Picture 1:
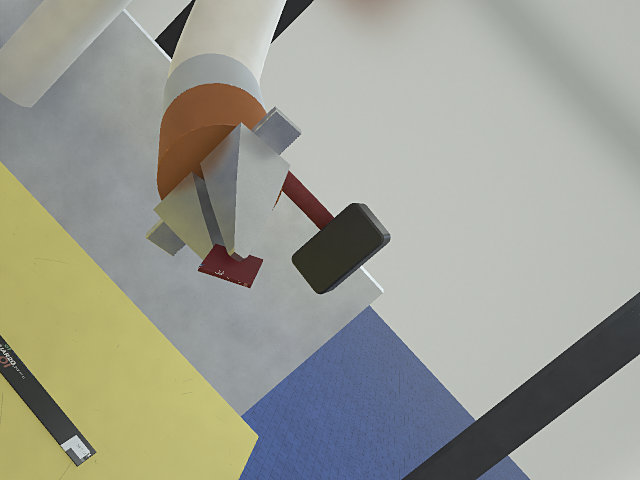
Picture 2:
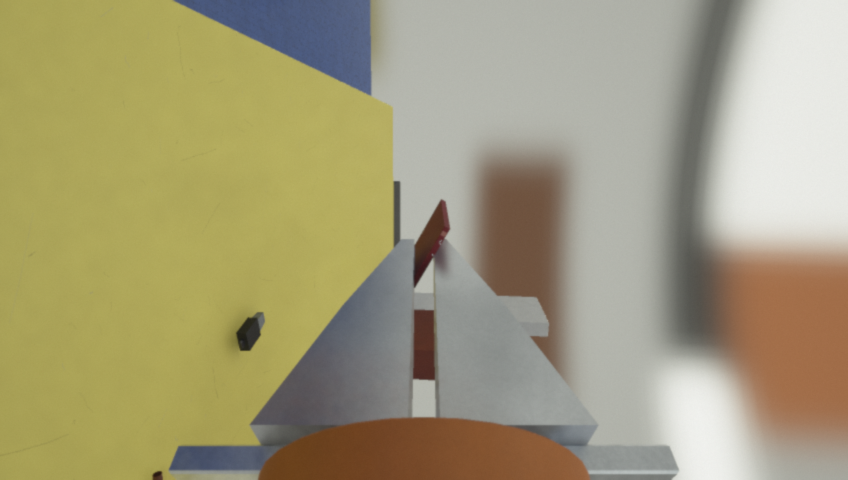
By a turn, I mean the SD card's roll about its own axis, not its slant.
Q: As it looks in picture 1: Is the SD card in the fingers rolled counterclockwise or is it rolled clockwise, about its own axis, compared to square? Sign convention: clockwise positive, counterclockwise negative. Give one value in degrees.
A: -28.4
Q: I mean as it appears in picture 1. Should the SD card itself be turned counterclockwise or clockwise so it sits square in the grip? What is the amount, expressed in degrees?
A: clockwise, 28.4°
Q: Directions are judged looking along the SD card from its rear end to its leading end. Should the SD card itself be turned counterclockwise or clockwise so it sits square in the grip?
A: counterclockwise
